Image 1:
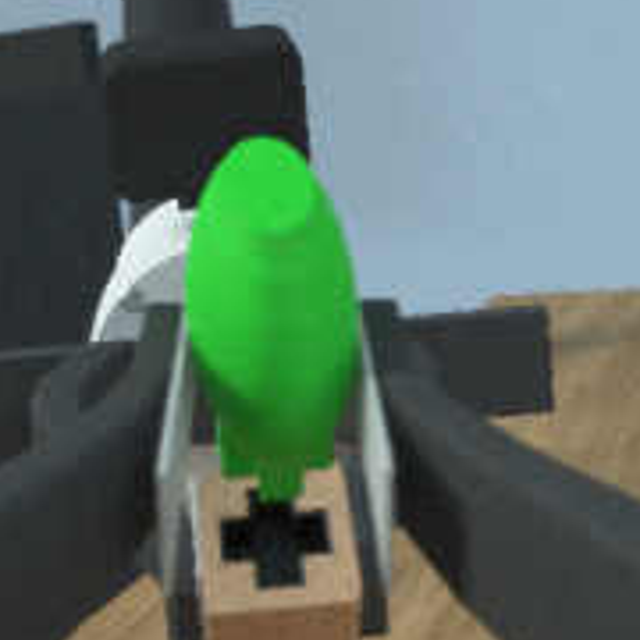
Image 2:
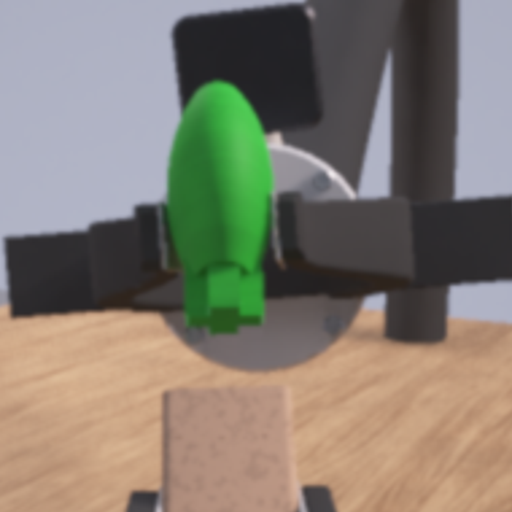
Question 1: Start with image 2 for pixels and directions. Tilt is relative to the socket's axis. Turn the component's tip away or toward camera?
toward
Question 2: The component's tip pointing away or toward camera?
away
